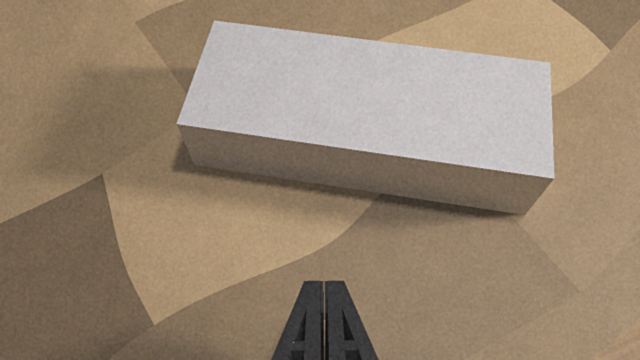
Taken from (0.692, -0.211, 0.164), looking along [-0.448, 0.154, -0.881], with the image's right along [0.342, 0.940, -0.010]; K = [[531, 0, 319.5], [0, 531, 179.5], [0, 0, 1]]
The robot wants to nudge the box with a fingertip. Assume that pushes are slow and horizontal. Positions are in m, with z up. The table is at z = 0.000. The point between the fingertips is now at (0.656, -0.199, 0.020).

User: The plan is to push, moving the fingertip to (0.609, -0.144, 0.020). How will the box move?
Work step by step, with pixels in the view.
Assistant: The push goes from (324, 308) to (429, 117).
In the view, it goes mostly up.
The center of mass is at (366, 115). Projected to the push's height, it's at (367, 103).
The push's line passes right of the center of mass.
Pushing up, right of the center of mass, turns it counterclockwise.
Answer: It slides, and turns counterclockwise by about 25° (seen from above).
